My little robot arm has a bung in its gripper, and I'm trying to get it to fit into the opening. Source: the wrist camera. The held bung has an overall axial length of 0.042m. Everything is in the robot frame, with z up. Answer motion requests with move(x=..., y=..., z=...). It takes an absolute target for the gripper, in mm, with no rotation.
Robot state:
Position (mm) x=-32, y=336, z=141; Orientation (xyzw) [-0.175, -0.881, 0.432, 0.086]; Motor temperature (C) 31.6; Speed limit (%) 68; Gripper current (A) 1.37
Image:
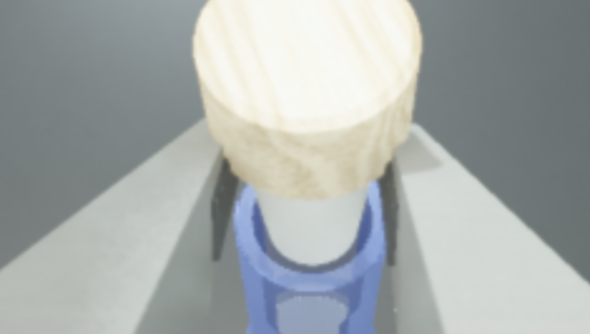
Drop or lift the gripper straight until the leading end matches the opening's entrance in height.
move(x=-32, y=336, z=141)
